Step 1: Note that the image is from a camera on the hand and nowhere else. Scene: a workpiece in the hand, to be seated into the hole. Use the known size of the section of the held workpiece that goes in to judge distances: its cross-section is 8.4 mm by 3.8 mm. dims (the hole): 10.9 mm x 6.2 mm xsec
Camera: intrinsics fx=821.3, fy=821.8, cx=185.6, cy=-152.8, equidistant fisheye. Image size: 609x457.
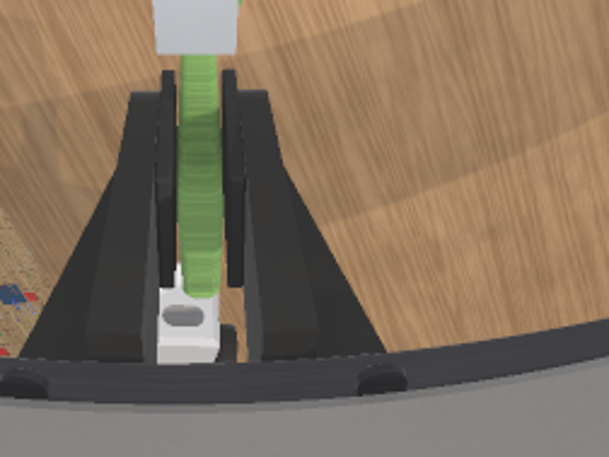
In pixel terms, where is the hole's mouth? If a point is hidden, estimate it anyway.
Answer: [183, 315]

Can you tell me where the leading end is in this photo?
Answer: [201, 293]

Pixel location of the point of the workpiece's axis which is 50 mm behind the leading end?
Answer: [200, 200]

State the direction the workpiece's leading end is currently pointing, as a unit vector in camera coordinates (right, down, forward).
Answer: [0.02, 0.78, 0.63]

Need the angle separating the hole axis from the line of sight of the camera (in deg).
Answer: 23.5°

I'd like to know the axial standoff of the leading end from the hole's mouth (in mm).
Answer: 26.1 mm

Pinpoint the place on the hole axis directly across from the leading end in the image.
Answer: [194, 273]

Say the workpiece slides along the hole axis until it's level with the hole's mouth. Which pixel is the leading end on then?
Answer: [189, 334]

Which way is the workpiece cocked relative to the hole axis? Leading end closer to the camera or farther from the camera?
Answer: Farther

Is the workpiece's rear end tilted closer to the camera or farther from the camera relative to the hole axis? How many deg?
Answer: Closer, 6.0°

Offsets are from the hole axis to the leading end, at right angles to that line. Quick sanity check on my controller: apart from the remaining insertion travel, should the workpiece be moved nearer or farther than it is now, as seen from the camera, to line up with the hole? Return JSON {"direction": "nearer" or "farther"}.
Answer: {"direction": "farther"}

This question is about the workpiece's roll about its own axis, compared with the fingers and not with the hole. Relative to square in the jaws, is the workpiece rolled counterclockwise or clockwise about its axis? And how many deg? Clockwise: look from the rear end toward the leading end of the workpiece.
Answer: Clockwise, 1.2°

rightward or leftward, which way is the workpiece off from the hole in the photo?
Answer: rightward

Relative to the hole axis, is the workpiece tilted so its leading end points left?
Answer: No

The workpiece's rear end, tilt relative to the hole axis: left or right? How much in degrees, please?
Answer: Left, 5.5°

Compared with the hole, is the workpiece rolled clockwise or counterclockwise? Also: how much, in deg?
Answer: Clockwise, 1.2°
